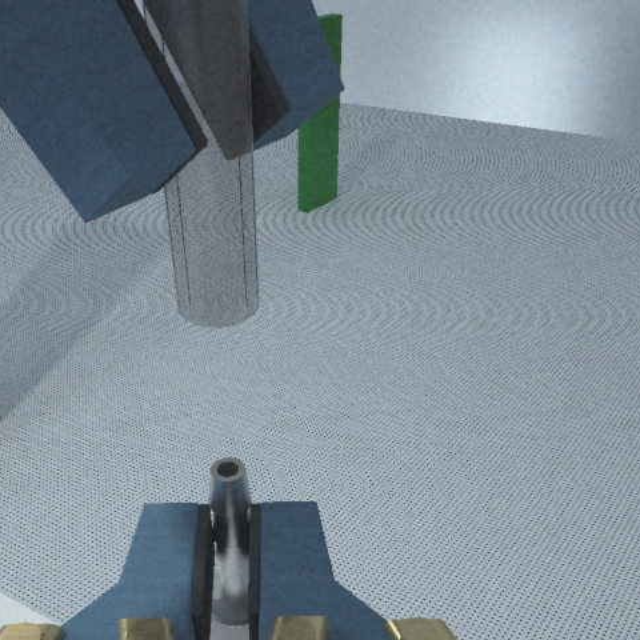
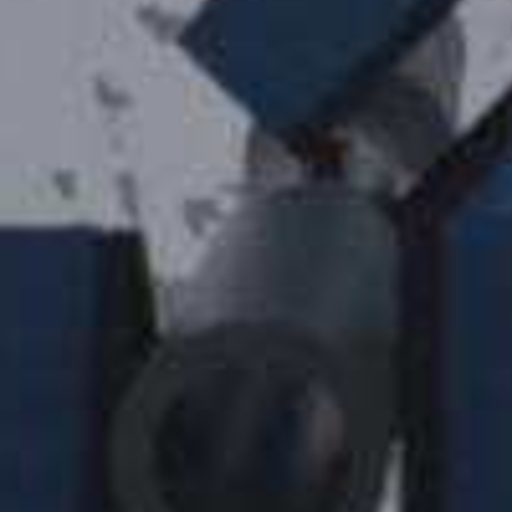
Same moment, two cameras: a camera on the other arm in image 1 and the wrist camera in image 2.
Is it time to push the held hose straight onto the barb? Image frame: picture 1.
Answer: No. Move the held hose 1 mm to the far side. Then guide it straight on.
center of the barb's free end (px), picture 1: (227, 469)
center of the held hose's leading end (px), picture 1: (218, 306)
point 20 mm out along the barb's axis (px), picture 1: (218, 352)
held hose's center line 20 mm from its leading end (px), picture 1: (205, 135)
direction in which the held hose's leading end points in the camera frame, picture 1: [0.01, 0.71, 0.70]
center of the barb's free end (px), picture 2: (330, 223)
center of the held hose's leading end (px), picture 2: (306, 287)
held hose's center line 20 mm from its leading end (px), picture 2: (280, 370)
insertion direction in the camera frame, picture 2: [-0.01, -0.14, 0.99]
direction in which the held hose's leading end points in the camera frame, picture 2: [-0.01, -0.15, 0.99]
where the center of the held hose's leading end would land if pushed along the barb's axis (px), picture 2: (333, 208)
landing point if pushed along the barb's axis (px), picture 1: (231, 472)
